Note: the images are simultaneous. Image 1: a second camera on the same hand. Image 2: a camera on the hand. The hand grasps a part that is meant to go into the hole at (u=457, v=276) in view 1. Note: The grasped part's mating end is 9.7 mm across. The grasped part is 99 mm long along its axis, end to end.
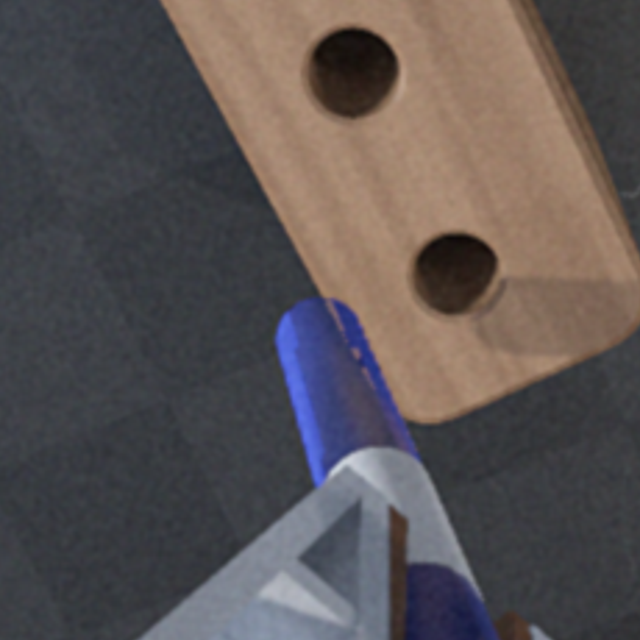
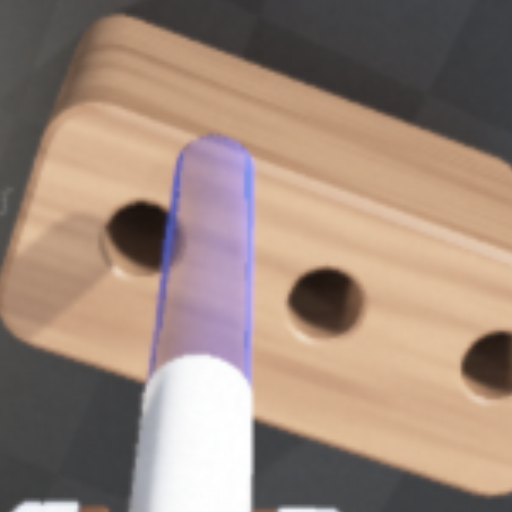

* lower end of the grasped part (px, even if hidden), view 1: (319, 336)
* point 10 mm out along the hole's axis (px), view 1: (460, 306)
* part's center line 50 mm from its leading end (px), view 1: (379, 504)
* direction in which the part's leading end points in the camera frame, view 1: [-0.17, -0.32, 0.93]
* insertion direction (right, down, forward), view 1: [-0.03, -0.40, 0.92]
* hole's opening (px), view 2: (142, 241)
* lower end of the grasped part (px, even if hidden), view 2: (214, 170)
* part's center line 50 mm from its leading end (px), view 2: (197, 407)
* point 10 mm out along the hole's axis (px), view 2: (139, 267)
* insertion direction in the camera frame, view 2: [0.01, -0.50, 0.87]
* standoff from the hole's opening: 11.4 mm
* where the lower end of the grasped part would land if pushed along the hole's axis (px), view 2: (213, 144)
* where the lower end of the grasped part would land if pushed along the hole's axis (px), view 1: (322, 300)
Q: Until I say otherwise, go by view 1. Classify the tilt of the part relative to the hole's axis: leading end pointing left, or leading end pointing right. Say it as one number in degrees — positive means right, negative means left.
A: -8
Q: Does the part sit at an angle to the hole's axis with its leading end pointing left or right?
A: left
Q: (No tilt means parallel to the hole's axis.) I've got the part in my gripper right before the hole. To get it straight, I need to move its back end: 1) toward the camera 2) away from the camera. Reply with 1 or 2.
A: 2
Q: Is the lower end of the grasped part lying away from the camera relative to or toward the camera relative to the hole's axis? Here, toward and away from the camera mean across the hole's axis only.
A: away
